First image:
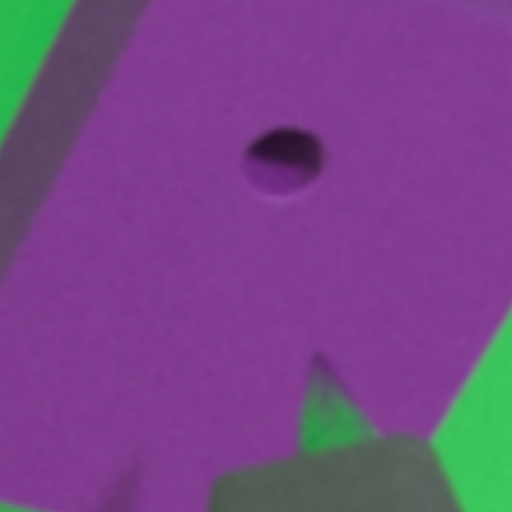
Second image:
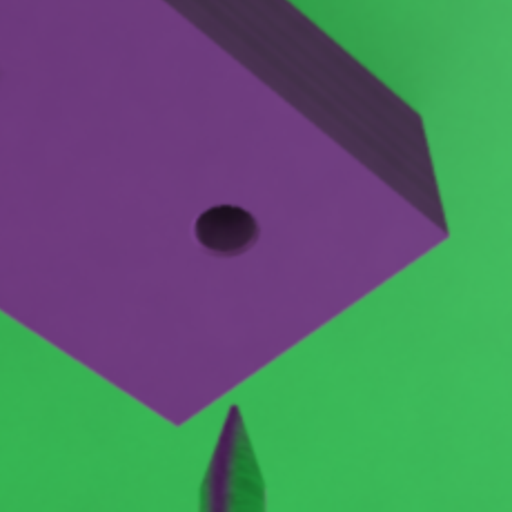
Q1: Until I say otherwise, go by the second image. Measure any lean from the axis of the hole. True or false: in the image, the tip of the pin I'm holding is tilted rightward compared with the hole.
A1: True
